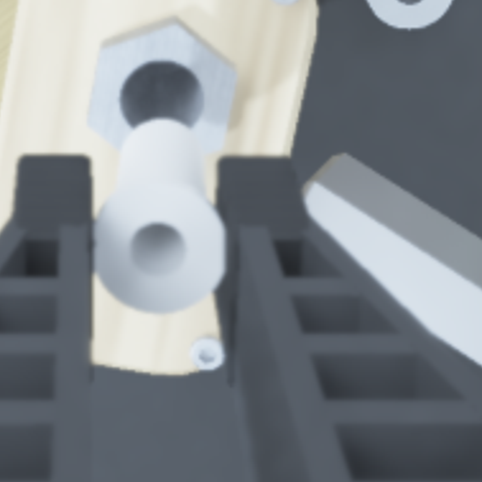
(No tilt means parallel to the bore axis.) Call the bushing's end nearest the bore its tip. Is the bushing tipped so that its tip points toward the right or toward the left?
Its tip points toward the right.
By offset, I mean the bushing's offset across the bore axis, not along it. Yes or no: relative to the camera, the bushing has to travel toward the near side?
Yes
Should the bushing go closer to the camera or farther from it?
Closer
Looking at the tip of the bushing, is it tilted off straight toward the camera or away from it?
Away
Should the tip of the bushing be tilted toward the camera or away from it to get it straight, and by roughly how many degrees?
Toward the camera, 5°
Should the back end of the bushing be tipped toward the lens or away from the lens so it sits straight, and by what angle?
Away from the lens, 5°
